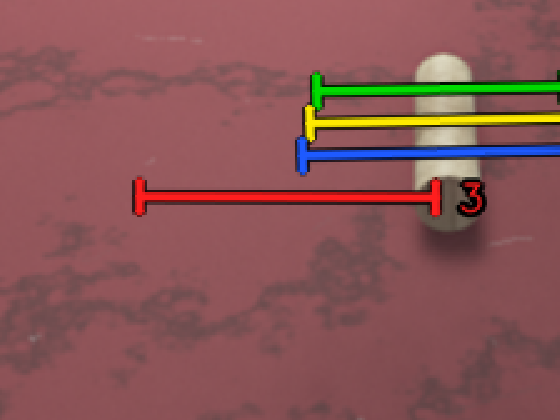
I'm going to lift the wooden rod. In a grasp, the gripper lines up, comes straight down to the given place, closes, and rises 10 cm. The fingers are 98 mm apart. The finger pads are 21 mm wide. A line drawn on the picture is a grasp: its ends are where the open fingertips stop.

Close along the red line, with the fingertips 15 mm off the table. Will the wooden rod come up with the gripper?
No.
